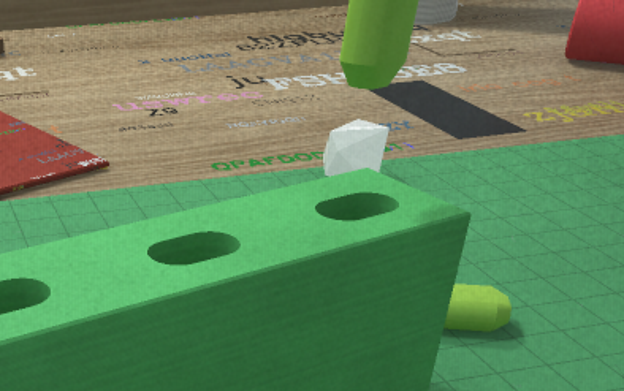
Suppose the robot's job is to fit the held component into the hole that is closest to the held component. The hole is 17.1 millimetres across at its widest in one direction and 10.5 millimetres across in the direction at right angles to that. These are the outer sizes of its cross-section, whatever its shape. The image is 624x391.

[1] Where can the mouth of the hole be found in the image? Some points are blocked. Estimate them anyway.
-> (357, 206)

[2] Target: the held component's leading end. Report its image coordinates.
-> (368, 85)

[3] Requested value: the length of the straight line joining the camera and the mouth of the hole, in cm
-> 17.6 cm

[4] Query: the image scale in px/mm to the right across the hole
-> 5.4

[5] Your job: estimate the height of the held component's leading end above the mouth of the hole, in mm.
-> 20.9 mm

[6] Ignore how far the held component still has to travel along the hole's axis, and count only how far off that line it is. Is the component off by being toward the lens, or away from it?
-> Away from the lens, 1.5 mm.

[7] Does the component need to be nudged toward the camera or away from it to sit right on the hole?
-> Toward it

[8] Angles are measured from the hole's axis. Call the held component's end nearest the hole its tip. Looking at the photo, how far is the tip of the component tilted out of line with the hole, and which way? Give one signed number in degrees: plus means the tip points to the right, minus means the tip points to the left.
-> -2°

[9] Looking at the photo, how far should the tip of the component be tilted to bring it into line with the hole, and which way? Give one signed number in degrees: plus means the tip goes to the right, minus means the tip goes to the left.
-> 2°

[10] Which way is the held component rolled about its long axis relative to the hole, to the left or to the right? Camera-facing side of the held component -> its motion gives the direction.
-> right

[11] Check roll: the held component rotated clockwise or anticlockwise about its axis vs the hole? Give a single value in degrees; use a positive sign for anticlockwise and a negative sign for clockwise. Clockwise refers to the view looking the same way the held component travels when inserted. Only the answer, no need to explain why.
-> 21

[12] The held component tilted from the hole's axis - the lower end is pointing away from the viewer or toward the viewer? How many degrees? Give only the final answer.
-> toward, 6°

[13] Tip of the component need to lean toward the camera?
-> No

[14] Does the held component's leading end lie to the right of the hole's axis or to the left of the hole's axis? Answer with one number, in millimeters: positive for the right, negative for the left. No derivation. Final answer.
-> -1.3

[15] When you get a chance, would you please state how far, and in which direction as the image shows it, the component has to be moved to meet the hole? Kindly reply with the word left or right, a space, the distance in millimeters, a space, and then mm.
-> right 1.3 mm
